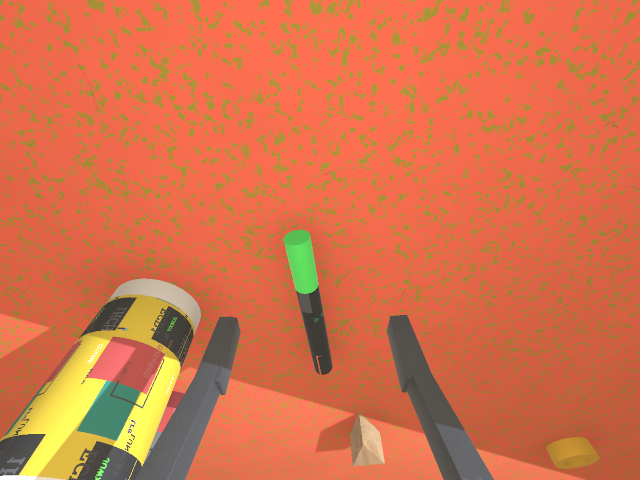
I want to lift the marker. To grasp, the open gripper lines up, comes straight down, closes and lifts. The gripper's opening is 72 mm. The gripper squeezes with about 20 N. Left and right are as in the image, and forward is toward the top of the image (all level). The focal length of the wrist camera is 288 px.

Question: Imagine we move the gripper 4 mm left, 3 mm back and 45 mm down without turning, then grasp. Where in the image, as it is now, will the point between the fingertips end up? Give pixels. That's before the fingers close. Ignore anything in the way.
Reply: [307, 266]

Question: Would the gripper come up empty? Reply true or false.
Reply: true

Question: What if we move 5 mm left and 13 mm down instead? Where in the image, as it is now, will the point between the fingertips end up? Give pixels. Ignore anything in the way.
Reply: [305, 303]

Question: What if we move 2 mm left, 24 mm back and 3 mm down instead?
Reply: [310, 348]

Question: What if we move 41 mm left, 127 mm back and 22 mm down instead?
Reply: [264, 403]

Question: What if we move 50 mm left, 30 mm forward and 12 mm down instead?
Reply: [202, 261]

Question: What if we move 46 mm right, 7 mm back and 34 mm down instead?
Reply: [391, 283]

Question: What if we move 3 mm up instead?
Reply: [314, 329]

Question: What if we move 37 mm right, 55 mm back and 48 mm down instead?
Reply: [366, 317]

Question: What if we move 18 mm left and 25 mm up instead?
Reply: [271, 374]
